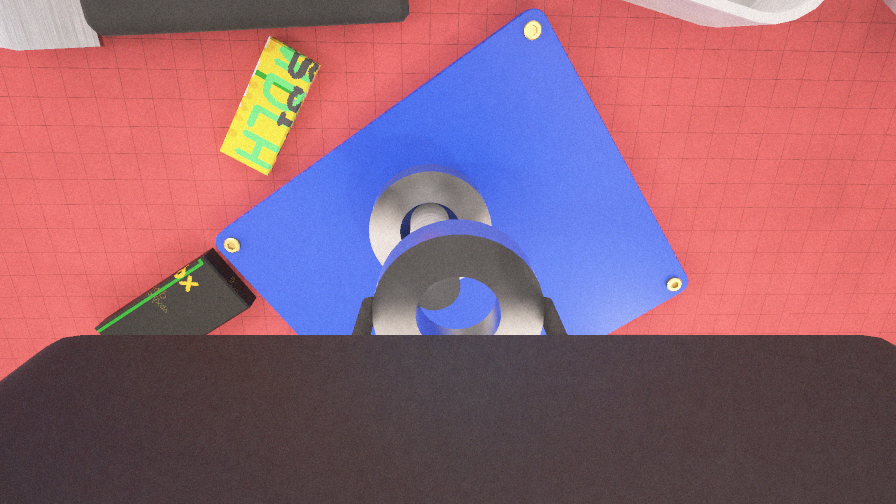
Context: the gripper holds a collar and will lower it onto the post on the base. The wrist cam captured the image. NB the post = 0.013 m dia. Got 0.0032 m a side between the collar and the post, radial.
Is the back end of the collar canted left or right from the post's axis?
left
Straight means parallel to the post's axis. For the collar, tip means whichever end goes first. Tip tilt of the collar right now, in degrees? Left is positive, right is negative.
-2°
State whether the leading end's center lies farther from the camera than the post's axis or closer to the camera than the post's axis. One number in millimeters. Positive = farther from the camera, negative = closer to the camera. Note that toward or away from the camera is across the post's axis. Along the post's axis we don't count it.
+2.2
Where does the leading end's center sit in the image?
(456, 294)
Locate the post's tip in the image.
(434, 287)
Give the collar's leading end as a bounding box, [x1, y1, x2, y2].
[377, 219, 535, 361]
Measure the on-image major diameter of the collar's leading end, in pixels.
158
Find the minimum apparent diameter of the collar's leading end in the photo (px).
142
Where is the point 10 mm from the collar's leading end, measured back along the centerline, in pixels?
(458, 314)
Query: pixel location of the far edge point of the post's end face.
(437, 310)
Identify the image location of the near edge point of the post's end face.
(431, 263)
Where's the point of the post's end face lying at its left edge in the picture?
(408, 290)
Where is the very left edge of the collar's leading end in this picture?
(378, 301)
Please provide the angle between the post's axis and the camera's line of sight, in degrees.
26
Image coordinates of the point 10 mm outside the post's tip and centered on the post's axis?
(435, 306)
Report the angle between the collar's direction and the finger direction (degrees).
0
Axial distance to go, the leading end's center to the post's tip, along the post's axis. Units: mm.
1.0 mm
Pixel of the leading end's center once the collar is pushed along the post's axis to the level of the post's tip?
(456, 292)
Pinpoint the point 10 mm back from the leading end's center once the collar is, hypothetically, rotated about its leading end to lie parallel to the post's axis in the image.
(460, 314)
